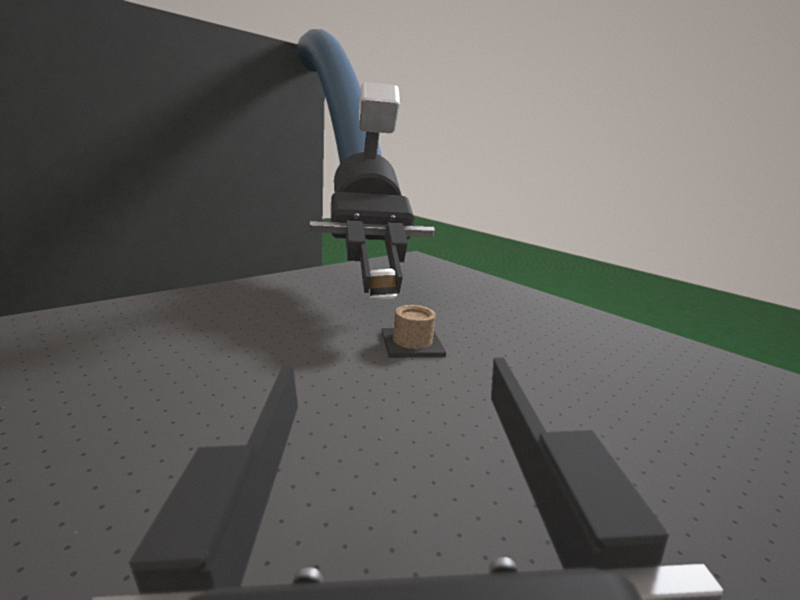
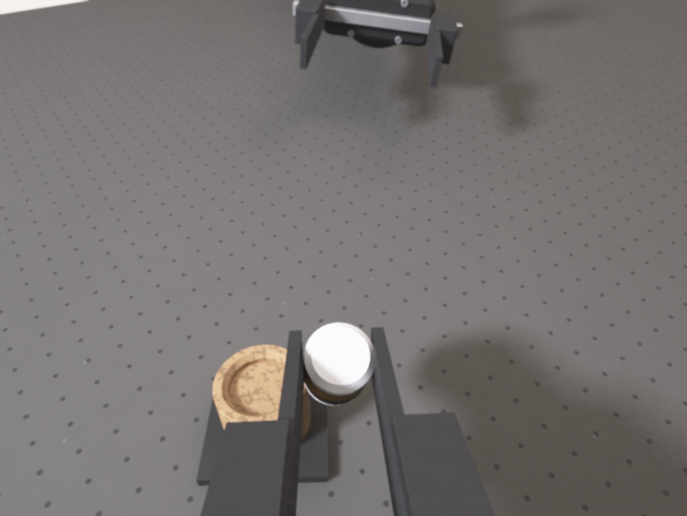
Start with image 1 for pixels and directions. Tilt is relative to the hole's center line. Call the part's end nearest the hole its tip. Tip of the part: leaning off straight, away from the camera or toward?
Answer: Toward
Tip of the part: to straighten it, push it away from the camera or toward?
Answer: Away
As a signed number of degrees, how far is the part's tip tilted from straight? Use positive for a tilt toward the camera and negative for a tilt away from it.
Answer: +20°
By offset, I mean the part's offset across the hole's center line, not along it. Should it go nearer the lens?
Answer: No
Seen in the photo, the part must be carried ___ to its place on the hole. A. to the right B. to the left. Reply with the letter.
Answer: A
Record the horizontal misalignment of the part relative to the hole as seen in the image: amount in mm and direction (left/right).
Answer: 27 mm left
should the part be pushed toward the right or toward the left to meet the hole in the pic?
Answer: toward the right
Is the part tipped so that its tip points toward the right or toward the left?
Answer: Its tip points toward the right.
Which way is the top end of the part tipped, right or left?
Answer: It's tipped left.
